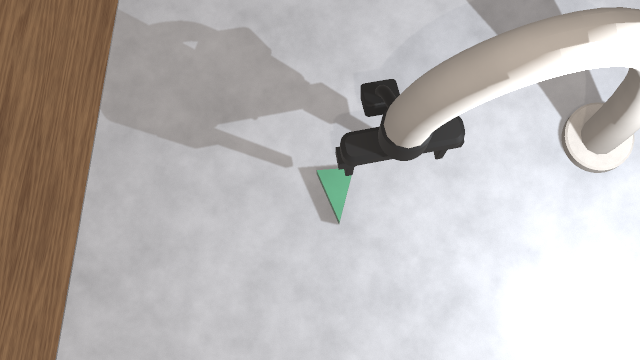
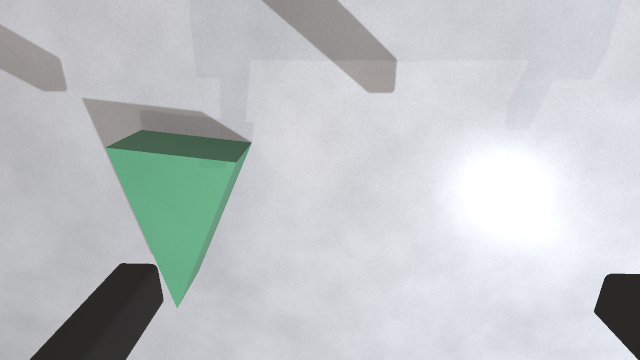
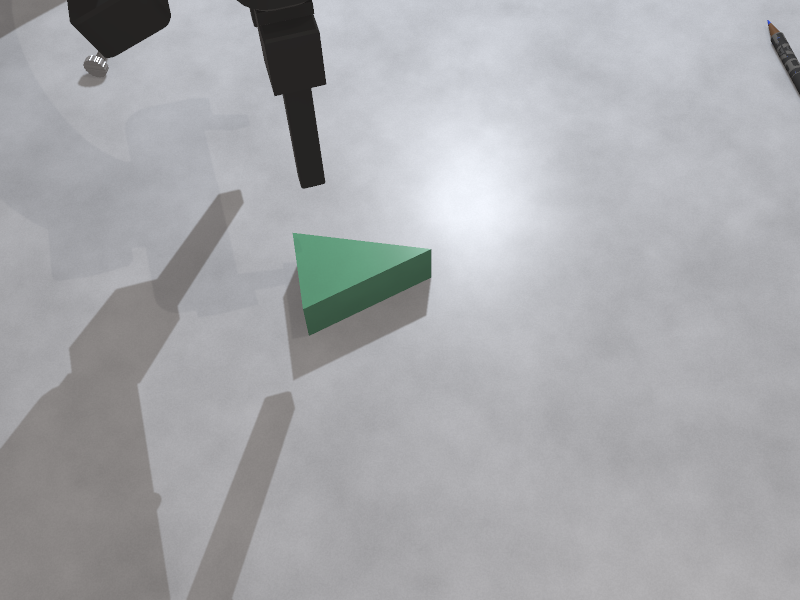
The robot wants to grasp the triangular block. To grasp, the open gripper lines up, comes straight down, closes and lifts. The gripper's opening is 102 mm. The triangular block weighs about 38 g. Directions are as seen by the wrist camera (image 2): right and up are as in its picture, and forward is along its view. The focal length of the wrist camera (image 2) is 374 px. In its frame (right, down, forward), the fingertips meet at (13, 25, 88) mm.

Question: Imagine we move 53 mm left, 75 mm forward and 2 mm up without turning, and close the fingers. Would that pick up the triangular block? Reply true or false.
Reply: true

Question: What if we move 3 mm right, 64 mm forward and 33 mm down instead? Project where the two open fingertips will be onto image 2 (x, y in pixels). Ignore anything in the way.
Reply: (236, 319) and (487, 326)
